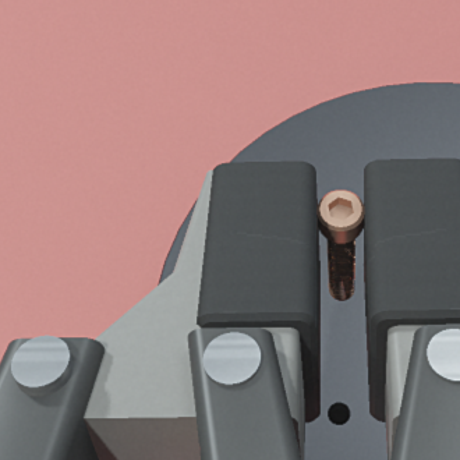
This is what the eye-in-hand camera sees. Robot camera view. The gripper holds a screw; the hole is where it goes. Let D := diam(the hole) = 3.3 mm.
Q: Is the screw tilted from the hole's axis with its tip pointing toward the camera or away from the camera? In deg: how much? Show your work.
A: Tip at (341, 289)
10 mm back along its center line: (341, 245)
If it were straight, that would be at (340, 245)
The difference has a component of 0.0 px toward the camera
At about 8.65 px/mm, that's 0.0 / 8.65 = 0.0 mm
Its upper end leans asin(0.0 / 10) = 0° that way
=> 0°

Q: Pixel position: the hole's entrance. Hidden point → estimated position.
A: (339, 413)

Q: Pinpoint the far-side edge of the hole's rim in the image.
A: (338, 402)

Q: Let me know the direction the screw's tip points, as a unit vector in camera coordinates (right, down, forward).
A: [0.02, 0.64, 0.77]

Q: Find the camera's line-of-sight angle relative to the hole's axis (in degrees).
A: 20°

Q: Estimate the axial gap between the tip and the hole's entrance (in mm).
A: 37.9 mm

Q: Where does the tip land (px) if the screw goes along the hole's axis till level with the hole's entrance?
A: (344, 412)
